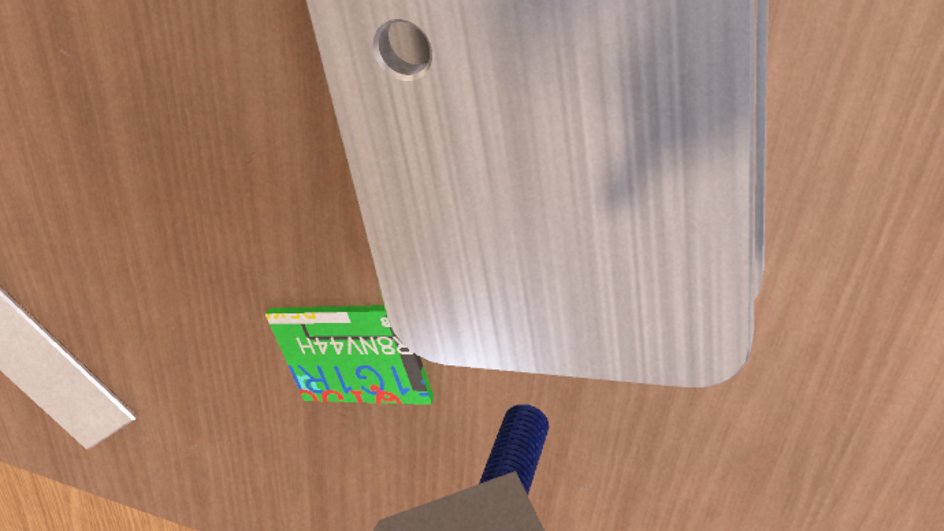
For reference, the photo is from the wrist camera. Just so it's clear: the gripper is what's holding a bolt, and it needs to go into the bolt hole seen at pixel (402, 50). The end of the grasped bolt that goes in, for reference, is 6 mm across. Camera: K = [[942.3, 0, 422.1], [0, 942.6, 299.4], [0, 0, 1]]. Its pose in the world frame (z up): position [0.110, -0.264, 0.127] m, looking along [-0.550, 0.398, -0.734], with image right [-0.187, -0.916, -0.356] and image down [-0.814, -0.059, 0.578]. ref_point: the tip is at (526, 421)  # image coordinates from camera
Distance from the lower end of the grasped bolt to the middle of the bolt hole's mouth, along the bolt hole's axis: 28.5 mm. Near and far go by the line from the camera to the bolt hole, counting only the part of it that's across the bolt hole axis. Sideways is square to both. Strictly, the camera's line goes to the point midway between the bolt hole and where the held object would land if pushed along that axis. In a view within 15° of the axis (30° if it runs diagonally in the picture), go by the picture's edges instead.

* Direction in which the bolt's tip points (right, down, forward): [0.30, -0.50, 0.81]
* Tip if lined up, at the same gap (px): (308, 147)
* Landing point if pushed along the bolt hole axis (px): (579, 293)
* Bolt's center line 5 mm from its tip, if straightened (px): (515, 449)

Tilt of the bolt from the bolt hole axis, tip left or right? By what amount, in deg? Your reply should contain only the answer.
0 degrees

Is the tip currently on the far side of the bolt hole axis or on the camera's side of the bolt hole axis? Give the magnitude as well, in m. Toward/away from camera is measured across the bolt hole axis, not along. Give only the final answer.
Far side, 0.0192 m

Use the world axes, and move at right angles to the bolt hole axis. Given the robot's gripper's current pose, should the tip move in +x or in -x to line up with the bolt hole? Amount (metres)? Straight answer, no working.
+x, 0.0388 m

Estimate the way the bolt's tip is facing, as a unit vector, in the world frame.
[-0.10, 0.08, -0.99]

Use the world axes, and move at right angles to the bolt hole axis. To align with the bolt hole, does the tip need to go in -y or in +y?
+y

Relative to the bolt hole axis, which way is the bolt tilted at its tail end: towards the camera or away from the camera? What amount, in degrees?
Towards, 7 degrees

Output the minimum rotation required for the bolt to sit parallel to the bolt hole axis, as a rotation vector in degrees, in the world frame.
[-5, -6, 0]
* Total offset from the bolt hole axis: 0.0439 m
